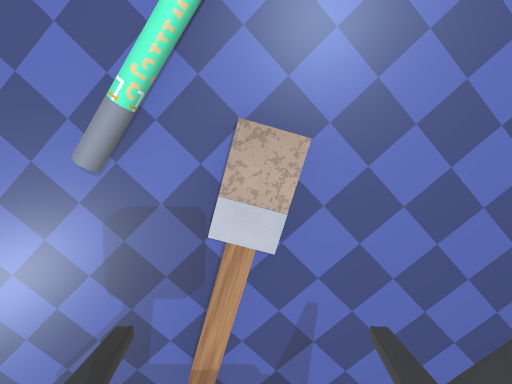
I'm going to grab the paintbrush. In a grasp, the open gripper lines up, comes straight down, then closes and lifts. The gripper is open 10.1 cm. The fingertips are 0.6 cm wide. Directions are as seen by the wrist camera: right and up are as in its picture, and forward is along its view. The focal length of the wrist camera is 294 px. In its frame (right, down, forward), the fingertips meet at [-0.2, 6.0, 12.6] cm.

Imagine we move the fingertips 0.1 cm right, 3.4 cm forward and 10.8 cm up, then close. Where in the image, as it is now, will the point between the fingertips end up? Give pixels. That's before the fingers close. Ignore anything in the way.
[255, 103]

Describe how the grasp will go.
The fingers miss it, and close on air.

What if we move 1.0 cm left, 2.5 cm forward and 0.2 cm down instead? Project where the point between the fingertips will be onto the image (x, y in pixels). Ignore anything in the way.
[233, 311]

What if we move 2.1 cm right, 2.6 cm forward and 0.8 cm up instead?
[292, 290]
